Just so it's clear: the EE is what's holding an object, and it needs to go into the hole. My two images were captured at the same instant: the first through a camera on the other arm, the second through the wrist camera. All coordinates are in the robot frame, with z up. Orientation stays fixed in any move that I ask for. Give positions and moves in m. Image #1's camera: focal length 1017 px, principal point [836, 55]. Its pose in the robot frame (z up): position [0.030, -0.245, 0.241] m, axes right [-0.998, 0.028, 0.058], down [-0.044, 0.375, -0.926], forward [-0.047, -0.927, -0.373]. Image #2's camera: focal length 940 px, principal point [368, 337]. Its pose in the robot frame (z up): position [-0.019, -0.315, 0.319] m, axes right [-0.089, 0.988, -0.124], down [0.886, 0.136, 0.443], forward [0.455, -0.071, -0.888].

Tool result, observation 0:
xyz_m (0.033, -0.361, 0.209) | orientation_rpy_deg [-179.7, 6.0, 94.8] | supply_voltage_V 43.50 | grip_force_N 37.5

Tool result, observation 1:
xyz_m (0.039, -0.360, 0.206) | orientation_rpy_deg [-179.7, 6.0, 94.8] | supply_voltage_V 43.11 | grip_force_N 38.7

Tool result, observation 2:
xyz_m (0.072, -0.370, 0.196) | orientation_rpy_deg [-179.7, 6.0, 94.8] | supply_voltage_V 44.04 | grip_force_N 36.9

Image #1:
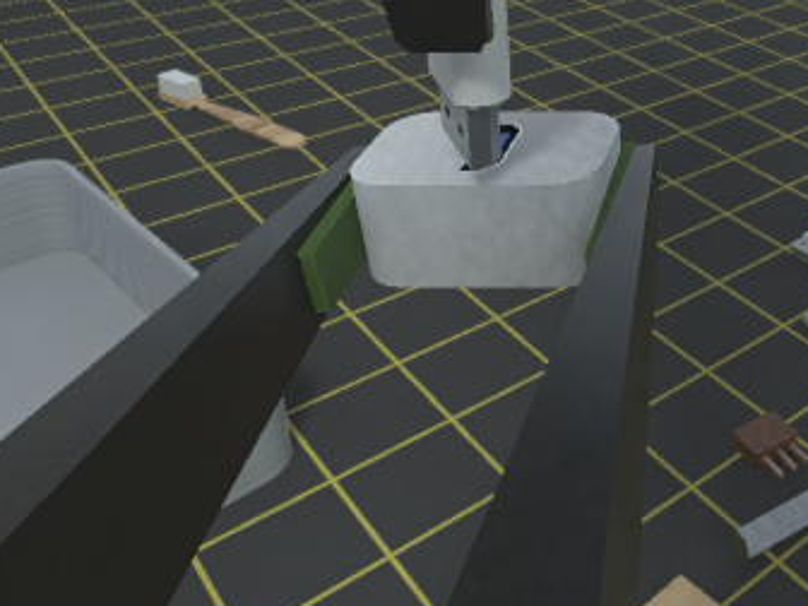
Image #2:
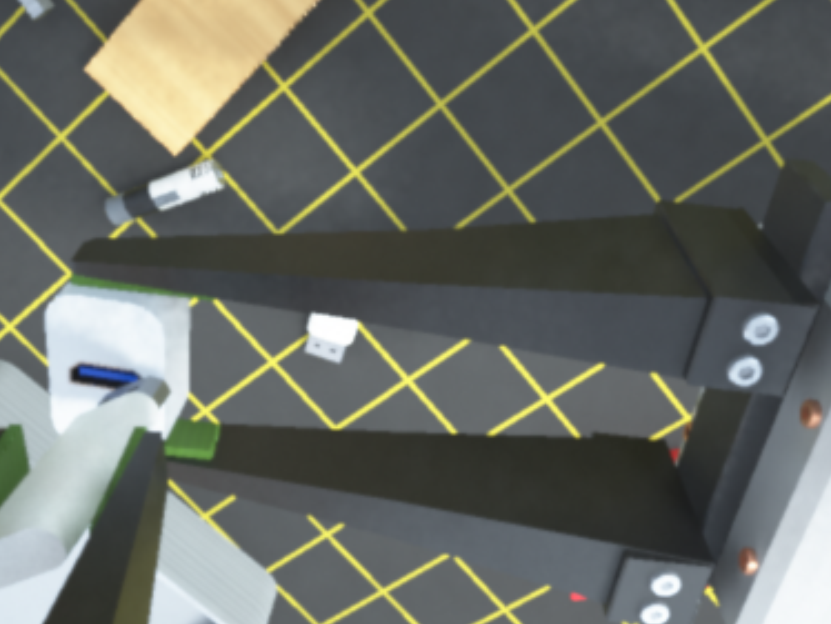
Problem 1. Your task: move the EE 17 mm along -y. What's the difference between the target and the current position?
(0.000, -0.017, 0.000)
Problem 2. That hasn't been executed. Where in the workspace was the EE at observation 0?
(0.033, -0.361, 0.209)
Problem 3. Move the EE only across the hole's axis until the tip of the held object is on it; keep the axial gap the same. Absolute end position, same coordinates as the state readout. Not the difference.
(0.072, -0.376, 0.196)
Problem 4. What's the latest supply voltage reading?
44.04 V
